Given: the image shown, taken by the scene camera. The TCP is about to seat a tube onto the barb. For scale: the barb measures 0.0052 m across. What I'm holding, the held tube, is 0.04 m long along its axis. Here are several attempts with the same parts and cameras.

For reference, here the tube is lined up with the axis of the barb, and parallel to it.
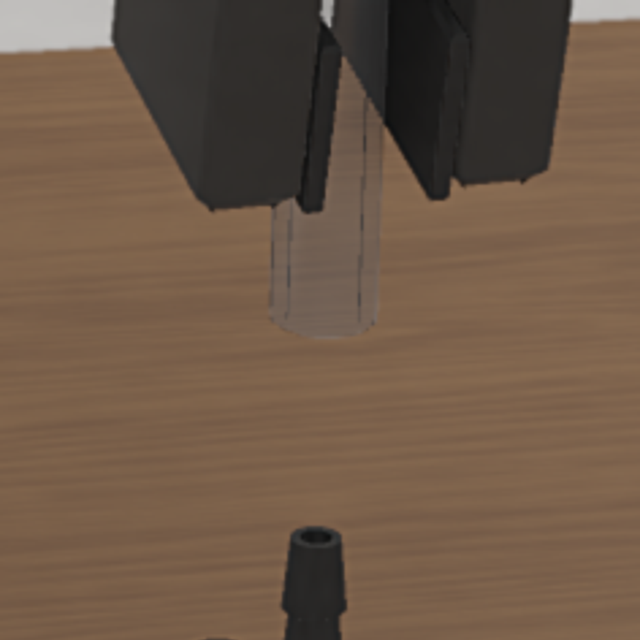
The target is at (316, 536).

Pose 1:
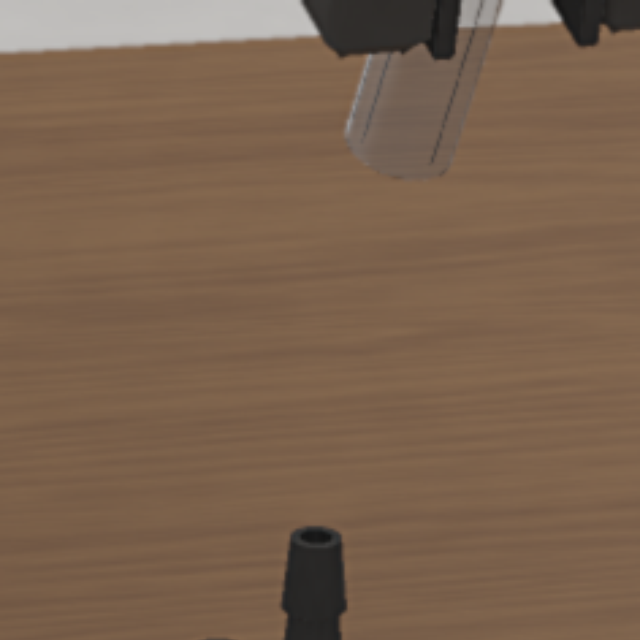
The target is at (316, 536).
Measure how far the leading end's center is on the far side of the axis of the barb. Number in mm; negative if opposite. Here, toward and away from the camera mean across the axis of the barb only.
-5

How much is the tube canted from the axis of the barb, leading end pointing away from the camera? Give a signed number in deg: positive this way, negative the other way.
+12

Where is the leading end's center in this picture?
(397, 150)

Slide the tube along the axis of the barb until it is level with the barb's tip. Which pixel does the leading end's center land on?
(382, 564)

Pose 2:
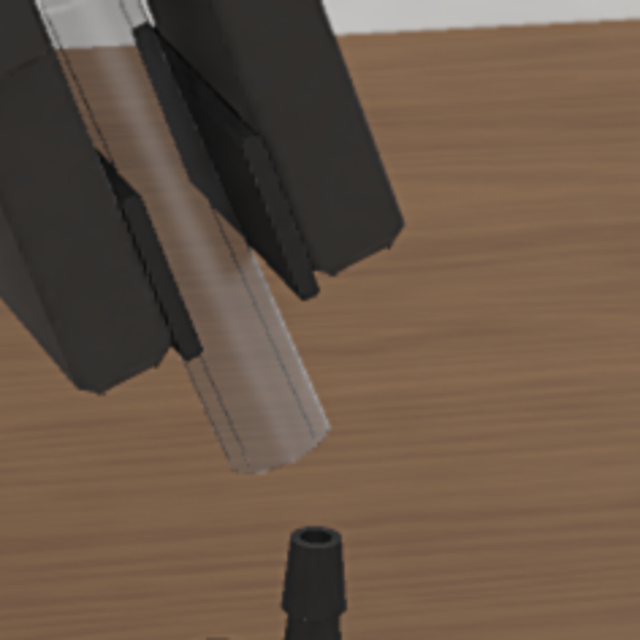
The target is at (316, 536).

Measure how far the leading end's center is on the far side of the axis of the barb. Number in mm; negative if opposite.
-2

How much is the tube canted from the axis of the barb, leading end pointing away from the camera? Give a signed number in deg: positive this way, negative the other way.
-2

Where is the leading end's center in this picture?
(281, 448)

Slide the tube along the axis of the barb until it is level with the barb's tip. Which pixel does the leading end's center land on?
(278, 547)

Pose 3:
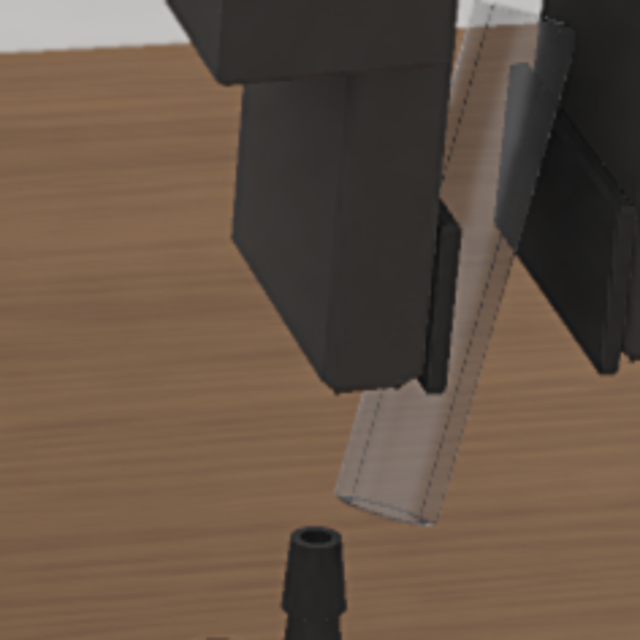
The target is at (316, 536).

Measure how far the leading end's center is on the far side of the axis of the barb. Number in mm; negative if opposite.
-4

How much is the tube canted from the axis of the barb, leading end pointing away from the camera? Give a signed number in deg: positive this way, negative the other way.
-17

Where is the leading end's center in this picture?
(385, 511)

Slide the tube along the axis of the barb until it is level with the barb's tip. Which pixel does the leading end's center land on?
(383, 562)

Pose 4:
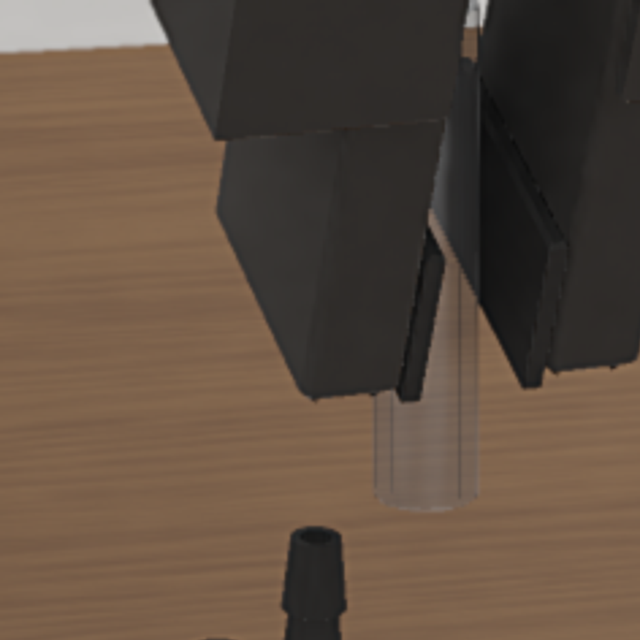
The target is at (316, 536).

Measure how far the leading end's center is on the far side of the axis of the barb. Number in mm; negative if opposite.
+7

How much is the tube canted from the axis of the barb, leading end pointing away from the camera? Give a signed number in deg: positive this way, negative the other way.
-6

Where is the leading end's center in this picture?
(425, 496)

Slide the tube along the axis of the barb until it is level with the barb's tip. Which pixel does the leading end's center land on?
(425, 504)

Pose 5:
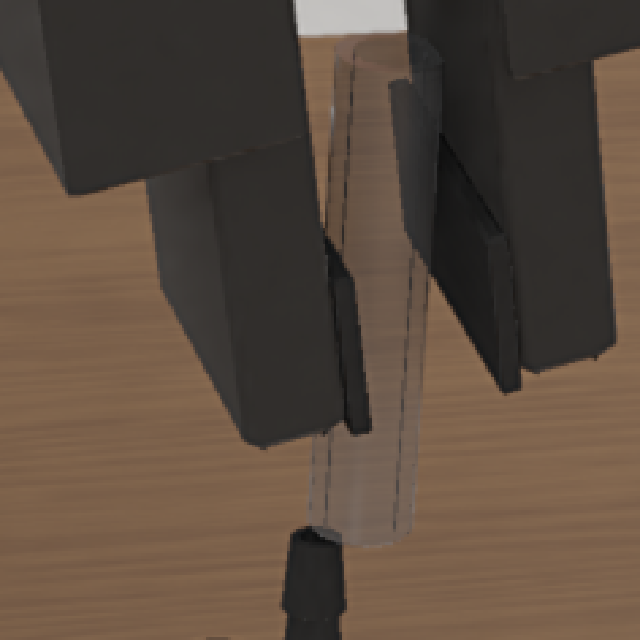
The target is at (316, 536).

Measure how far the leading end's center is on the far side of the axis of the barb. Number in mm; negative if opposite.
+2

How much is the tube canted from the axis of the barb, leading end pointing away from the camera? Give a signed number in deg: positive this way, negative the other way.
+1

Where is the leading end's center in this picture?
(360, 525)

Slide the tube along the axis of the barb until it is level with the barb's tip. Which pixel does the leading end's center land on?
(359, 528)

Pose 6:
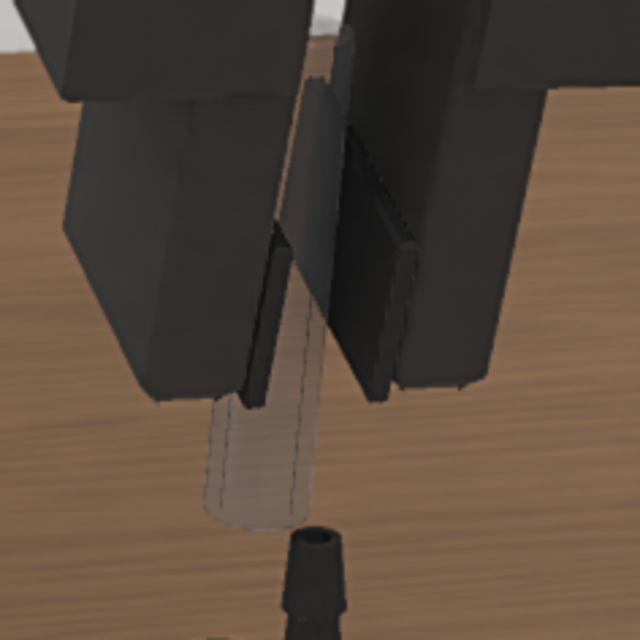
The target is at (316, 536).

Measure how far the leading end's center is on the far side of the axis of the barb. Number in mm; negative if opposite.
+2

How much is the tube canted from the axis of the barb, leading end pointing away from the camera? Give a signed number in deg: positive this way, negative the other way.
-1

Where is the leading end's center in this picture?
(255, 511)

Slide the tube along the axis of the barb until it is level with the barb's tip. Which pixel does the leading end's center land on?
(255, 524)

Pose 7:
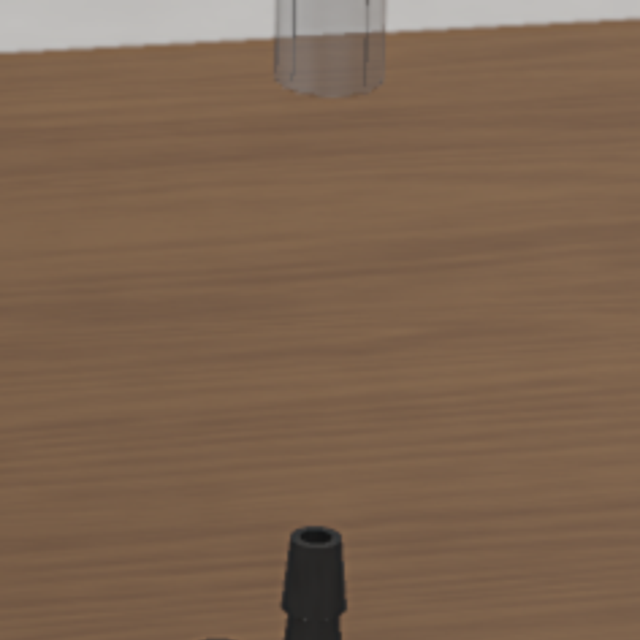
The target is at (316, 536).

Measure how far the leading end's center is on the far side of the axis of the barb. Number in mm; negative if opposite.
0

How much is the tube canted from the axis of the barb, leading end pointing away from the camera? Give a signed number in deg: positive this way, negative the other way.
-3

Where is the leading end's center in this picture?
(329, 81)

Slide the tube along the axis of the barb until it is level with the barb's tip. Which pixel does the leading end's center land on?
(314, 537)
